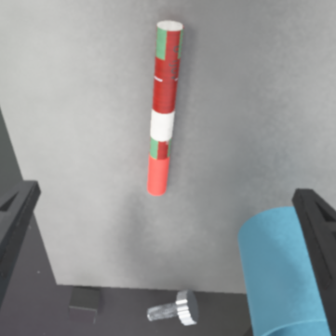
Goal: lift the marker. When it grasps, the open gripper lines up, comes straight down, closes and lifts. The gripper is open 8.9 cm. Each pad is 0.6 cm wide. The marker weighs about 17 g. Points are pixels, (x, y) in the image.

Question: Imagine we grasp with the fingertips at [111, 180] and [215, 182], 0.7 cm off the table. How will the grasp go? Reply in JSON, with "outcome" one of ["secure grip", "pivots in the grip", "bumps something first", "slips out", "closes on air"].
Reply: {"outcome": "secure grip"}
